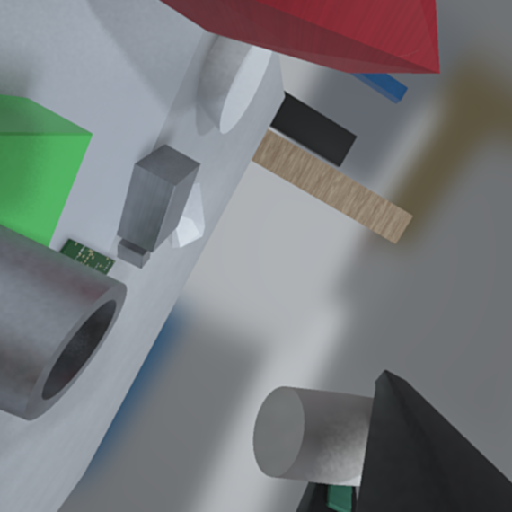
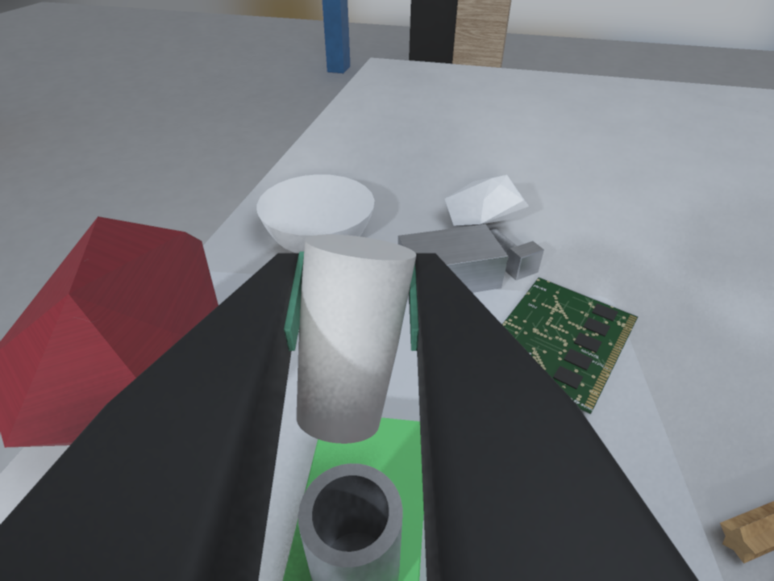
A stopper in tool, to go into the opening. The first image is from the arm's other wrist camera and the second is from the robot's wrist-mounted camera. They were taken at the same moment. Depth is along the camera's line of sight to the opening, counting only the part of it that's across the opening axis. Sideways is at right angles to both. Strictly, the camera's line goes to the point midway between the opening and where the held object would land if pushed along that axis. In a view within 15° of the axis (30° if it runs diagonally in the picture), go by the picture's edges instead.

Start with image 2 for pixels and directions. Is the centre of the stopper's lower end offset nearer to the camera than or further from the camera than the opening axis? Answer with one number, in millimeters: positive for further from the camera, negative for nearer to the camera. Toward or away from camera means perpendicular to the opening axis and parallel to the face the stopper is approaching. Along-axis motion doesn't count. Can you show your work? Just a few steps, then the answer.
Image 2: tip at (338, 419), opening at (350, 511)
Image 1: tip at (277, 429), opening at (82, 347)
Let g be the gap along the axis, d the offset away from image 2's camera, and s the offset to the right in image 2
s ≈ -0.8 mm
In image 2 it looks 17.6 mm out along the axis: 0.43 g + 0.9 d + 0.01 s = 17.6
In image 1 it looks 39.8 mm out along the axis: 0.98 g + 0.12 d + 0.18 s = 39.8
Solving: g = 40.7 mm, d = 0.1 mm
Answer: 0.1
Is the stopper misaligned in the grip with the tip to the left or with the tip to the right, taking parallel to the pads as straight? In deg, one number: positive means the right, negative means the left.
-8
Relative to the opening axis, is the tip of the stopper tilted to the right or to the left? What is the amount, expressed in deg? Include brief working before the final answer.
Tip at (338, 419)
30 mm back along its center line: (356, 280)
If it were straight, that would be at (327, 314)
The difference has a component of 33.9 px to the right
At about 5.63 px/mm, that's 33.9 / 5.63 = 6.0 mm
Its rear end leans asin(6.0 / 30) = 12° that way, so its tip points to the left
Answer: 12° left
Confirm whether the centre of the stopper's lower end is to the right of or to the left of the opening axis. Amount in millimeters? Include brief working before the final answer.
Tip at (338, 419), opening at (350, 511)
Gap along the axis ≈ 41.0 mm
Pushed straight in, it lands at (347, 511)
Its miss has a component of 3.1 px to the left
Scale that way ≈ 3.86 px/mm
Offset = 3.1 / 3.86 = 0.8 mm
Answer: 0.8 mm left
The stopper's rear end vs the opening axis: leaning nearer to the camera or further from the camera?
Further
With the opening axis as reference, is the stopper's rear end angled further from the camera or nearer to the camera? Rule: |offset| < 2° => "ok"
Further
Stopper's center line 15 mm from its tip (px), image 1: (328, 435)
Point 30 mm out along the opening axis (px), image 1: (227, 410)
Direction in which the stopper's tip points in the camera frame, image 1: [-0.71, -0.37, -0.60]
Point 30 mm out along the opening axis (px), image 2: (344, 448)
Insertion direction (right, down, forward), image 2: [-0.01, 0.75, 0.66]
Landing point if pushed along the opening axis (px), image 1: (84, 344)
